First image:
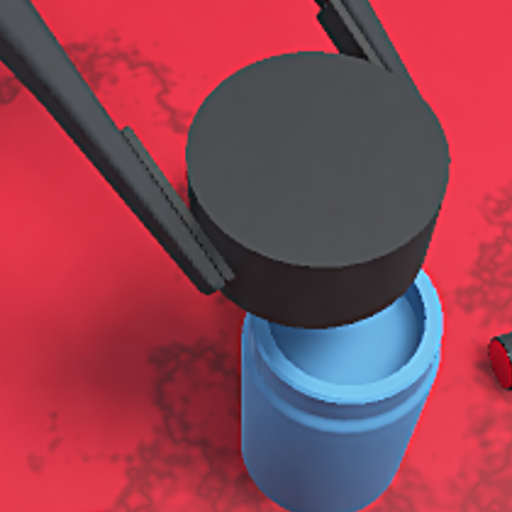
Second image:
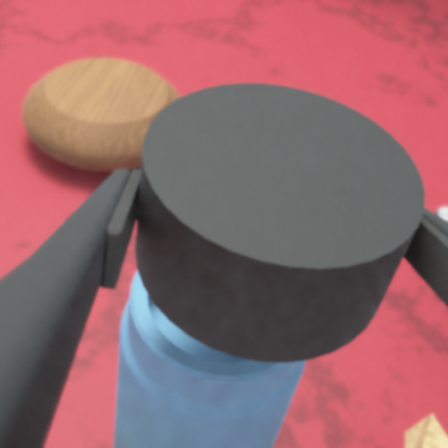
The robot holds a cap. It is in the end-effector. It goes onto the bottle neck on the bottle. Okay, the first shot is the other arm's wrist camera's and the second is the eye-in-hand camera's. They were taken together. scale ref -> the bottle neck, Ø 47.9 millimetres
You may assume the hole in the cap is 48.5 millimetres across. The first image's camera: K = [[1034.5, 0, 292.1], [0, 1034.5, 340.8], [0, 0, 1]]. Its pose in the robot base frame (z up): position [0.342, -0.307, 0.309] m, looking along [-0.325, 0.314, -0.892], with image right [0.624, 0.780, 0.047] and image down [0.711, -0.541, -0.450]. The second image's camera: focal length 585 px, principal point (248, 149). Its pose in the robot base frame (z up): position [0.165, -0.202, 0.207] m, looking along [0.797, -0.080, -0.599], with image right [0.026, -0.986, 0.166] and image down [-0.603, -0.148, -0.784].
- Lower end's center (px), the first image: (310, 223)
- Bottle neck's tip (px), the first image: (346, 313)
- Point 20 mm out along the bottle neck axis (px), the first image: (355, 271)
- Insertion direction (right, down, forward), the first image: [-0.05, 0.45, 0.89]
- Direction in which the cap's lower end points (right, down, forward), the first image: [-0.05, 0.45, 0.89]
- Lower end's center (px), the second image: (261, 251)
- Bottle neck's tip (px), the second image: (223, 294)
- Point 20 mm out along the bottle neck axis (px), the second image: (235, 241)
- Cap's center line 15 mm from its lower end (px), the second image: (274, 200)
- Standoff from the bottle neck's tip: 30 mm
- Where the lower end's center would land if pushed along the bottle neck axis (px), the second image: (239, 335)
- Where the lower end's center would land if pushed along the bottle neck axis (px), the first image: (302, 290)
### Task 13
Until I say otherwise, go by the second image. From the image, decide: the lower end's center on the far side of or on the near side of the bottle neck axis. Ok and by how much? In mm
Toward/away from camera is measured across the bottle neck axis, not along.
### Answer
11 mm to the near side
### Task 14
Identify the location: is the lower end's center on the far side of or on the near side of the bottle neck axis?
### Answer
Near side
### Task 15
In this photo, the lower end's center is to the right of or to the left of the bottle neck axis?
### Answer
Right
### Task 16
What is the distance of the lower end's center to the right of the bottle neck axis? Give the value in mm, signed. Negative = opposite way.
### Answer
6
